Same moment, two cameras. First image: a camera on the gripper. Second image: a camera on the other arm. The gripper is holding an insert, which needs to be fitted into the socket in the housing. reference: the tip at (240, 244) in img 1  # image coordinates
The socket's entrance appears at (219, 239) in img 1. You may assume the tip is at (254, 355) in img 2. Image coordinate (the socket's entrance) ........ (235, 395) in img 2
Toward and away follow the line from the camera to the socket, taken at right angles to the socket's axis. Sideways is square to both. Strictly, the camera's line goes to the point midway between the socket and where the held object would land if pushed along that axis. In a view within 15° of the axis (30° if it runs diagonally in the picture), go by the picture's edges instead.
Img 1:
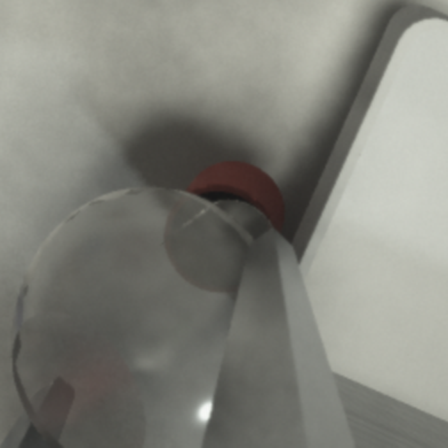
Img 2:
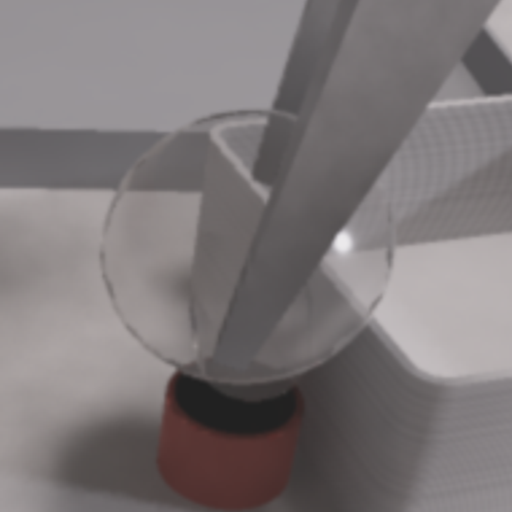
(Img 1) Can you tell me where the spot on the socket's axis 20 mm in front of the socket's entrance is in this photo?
(200, 276)
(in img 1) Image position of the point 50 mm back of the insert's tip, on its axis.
(102, 369)
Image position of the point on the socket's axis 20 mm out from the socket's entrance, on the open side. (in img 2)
(247, 321)
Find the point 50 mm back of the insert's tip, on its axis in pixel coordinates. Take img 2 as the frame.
(240, 195)
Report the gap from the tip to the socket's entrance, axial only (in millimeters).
7 mm
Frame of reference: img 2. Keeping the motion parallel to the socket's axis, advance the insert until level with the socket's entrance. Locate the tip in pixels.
(250, 379)
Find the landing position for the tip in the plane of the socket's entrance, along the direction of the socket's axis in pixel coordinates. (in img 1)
(244, 233)
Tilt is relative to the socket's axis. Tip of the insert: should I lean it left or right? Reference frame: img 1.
Left.
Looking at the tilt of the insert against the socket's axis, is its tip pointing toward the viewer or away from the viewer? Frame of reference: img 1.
toward
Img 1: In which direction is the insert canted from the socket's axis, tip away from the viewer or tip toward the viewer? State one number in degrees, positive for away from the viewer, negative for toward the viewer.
-13
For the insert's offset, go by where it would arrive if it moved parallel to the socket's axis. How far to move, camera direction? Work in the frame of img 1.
5 mm away from the camera.
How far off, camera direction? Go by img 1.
5 mm too close to the camera.
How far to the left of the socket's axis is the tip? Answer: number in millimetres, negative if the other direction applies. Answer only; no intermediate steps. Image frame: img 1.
-6
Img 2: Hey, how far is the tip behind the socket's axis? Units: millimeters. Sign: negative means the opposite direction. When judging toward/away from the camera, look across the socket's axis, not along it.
7
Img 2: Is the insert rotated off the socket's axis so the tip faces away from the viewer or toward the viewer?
away
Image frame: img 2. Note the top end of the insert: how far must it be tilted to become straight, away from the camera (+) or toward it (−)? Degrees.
19°
